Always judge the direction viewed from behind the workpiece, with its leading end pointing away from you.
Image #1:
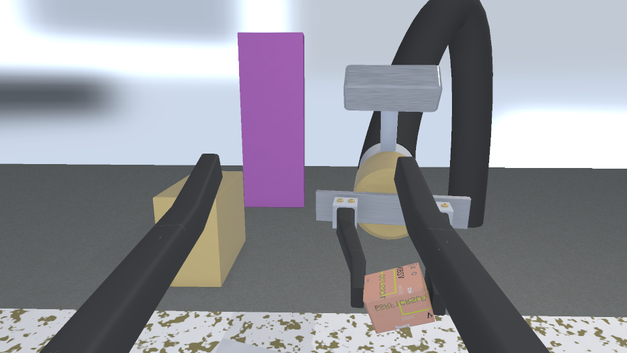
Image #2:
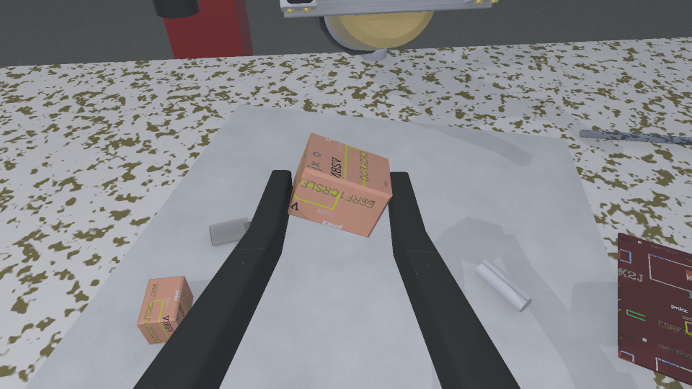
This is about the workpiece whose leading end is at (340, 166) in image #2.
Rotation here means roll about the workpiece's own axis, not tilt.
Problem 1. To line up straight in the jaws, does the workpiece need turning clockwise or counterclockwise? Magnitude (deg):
counterclockwise, 20.7°
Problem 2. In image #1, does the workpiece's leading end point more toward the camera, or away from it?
toward
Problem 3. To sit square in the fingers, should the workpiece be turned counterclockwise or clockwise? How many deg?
counterclockwise, 20.7°
